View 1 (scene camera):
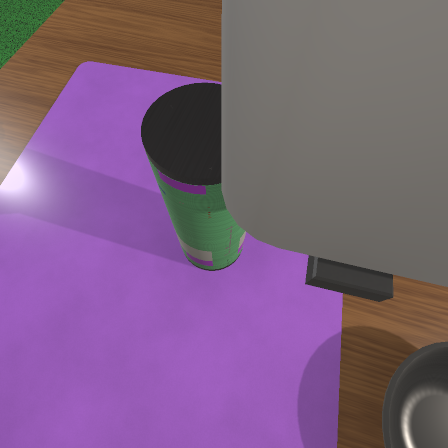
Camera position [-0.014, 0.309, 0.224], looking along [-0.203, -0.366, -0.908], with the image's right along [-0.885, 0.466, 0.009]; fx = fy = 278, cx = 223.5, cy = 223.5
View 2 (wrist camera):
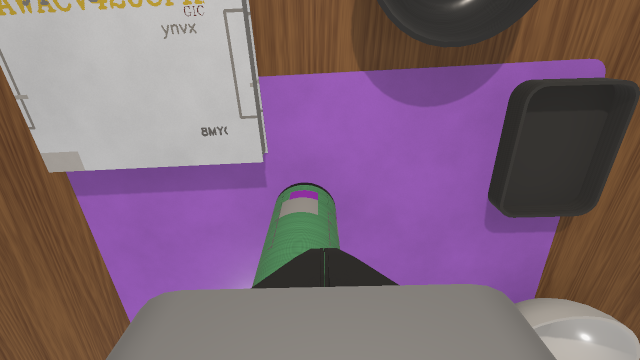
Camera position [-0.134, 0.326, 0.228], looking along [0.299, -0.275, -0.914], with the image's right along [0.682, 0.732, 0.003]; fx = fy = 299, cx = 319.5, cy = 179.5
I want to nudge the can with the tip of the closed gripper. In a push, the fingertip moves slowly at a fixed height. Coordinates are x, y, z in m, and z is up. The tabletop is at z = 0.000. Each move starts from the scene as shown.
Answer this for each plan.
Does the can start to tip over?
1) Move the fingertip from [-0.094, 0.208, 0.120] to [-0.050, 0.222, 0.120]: Yes
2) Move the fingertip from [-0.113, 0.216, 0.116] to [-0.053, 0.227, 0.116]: Yes
